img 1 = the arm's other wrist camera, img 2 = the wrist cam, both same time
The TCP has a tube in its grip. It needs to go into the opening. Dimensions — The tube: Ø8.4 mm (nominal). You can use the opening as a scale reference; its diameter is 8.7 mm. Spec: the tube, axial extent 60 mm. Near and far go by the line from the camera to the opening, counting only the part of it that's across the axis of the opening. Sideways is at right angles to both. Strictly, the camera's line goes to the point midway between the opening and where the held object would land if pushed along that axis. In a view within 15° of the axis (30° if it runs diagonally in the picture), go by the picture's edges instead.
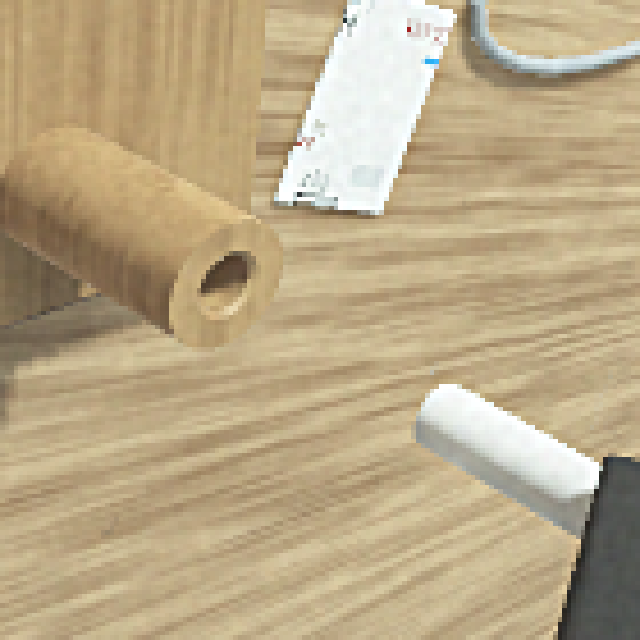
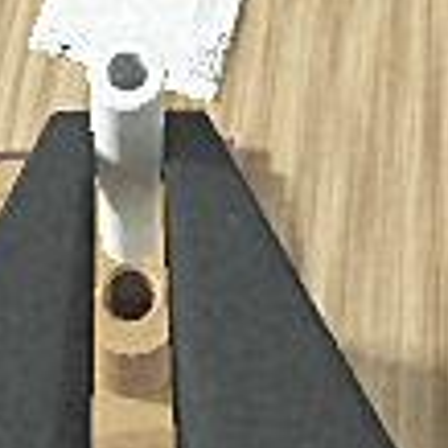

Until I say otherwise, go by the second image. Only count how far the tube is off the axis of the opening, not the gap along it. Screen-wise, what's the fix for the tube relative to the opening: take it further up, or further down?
Take it further up on the screen.
